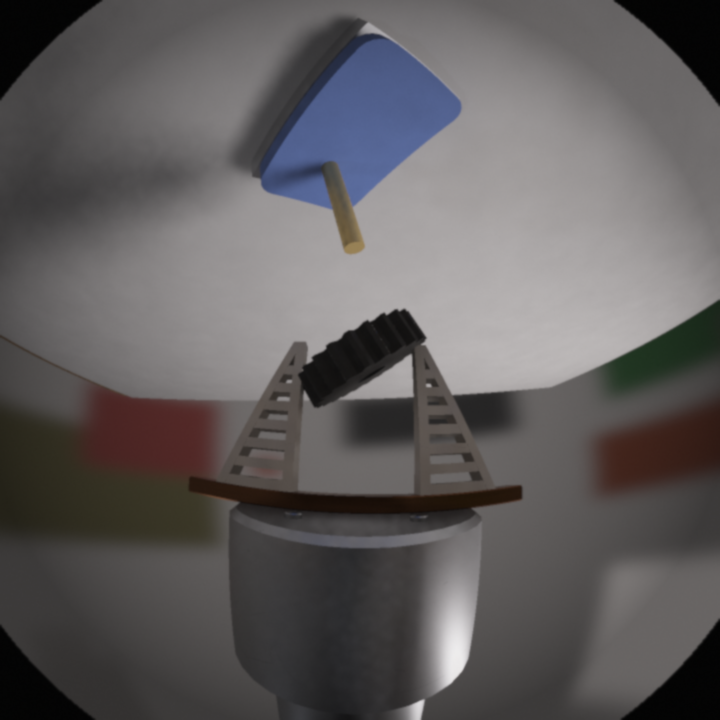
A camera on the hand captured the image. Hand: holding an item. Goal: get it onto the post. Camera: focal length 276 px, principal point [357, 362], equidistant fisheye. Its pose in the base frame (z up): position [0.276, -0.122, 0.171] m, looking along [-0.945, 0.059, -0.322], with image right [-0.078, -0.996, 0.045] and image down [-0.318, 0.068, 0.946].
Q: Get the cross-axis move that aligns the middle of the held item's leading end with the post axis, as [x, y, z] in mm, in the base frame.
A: [-3.4, -10.6, -2.6]
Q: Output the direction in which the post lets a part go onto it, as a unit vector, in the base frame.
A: [0.17, 0.18, -0.97]
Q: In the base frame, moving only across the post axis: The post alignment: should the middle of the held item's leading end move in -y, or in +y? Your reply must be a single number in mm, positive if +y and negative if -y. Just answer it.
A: -11
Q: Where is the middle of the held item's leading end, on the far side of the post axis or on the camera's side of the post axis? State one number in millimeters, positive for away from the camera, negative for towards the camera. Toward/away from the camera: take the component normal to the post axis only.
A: -4
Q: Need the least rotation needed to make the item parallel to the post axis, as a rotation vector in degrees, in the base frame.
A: [-17, 0, -3]
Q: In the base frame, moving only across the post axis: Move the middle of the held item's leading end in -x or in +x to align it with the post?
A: -x
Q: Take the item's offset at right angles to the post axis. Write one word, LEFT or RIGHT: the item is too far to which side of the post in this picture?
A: LEFT
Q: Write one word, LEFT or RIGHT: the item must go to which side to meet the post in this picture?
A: RIGHT
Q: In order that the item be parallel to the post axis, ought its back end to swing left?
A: Yes
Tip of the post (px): [354, 248]
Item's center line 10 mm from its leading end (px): [368, 368]
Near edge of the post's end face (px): [353, 242]
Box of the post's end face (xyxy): [343, 241, 365, 254]
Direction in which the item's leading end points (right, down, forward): [-0.52, -0.84, 0.16]
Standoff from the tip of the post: 47 mm
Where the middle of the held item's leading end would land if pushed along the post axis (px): [330, 249]
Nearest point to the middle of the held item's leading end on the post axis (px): [381, 342]
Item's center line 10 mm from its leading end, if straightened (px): [360, 371]
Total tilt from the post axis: 18 degrees
